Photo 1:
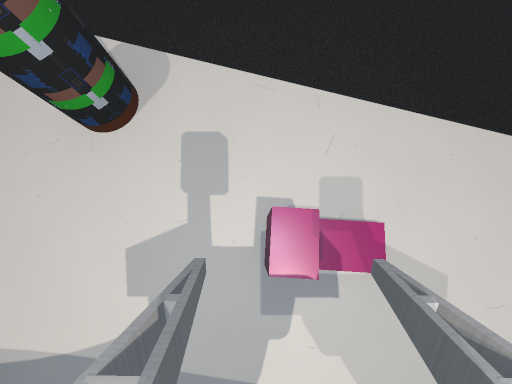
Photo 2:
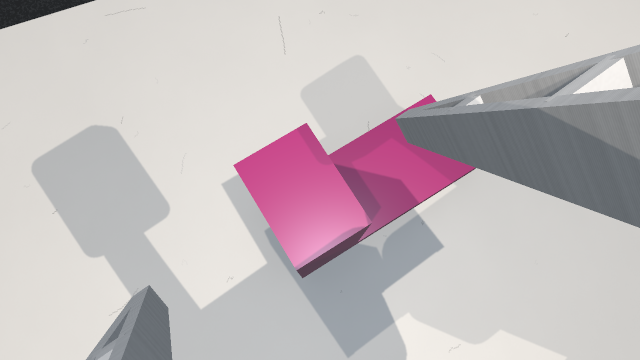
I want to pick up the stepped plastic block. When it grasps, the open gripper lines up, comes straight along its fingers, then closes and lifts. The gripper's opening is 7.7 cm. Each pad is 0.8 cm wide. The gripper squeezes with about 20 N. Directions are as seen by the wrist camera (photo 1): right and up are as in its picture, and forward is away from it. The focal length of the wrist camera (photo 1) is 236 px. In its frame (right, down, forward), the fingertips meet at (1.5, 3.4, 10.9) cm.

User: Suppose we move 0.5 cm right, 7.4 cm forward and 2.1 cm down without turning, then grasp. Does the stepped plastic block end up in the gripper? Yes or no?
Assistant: Yes

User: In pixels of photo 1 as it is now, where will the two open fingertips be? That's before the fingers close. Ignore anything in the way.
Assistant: (232, 262) and (332, 262)

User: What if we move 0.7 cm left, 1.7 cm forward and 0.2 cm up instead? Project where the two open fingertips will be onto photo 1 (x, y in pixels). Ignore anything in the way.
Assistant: (200, 251) and (343, 252)

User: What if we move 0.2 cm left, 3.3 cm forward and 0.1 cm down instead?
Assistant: (214, 249) and (341, 250)

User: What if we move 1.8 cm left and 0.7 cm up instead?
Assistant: (167, 249) and (333, 250)
